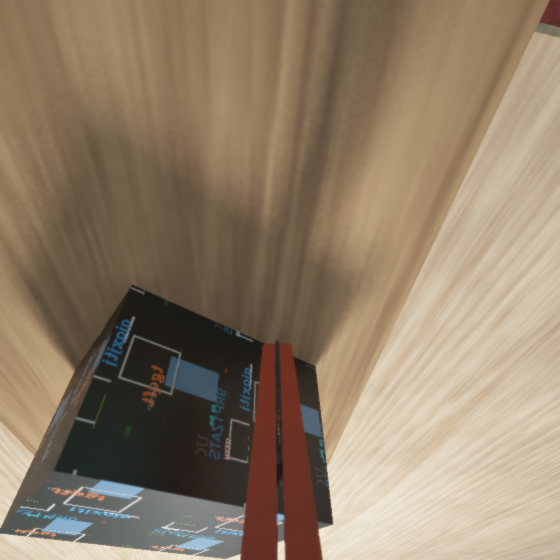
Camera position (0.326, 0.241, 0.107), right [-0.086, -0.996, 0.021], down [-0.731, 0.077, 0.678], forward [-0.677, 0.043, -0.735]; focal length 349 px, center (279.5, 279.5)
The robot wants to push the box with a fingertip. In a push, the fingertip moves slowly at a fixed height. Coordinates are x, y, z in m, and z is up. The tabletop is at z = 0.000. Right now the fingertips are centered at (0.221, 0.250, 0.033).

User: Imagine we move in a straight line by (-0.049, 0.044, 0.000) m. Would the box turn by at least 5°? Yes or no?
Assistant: No
